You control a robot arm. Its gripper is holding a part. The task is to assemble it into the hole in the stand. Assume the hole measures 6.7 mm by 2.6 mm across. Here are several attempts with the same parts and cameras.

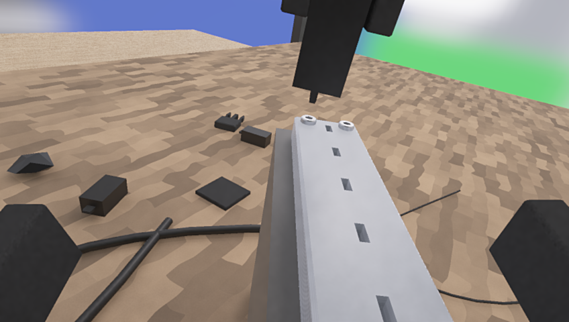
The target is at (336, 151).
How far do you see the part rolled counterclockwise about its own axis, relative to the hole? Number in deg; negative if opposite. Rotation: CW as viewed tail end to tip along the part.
-6
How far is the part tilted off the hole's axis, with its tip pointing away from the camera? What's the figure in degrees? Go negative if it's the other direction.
4
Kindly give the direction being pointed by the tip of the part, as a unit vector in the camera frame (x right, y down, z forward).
[-0.21, 0.80, 0.56]

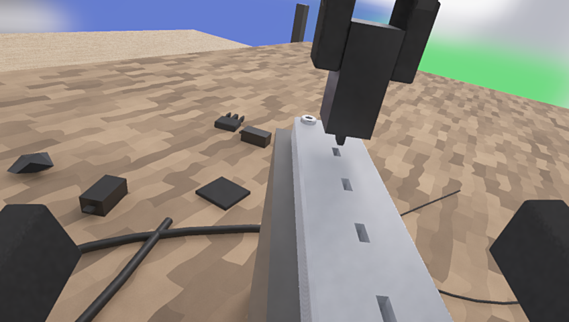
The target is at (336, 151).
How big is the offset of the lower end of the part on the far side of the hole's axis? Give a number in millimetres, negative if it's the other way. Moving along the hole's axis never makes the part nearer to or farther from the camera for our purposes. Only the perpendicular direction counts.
0.0
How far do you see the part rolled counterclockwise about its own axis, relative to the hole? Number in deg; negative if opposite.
0
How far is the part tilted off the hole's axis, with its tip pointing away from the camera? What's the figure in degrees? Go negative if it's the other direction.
0
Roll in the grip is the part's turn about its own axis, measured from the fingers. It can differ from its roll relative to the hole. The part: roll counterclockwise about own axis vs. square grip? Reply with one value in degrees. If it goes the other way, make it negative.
0
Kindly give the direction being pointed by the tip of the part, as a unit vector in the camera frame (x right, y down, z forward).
[-0.16, 0.86, 0.49]

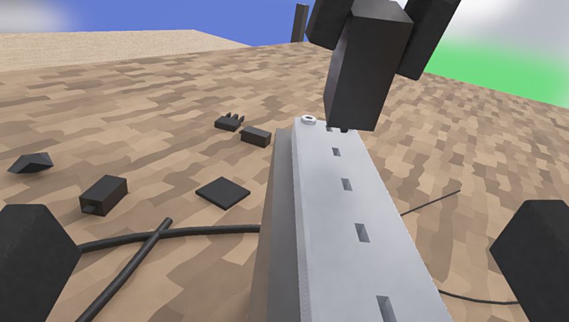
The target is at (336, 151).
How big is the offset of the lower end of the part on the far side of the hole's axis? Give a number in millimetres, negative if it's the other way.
0.1
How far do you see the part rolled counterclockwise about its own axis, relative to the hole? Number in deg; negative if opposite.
0
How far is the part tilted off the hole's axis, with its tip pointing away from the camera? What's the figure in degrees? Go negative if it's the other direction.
14
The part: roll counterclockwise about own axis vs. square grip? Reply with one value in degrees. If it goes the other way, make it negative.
3
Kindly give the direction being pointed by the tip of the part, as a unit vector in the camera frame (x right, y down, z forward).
[-0.11, 0.72, 0.68]
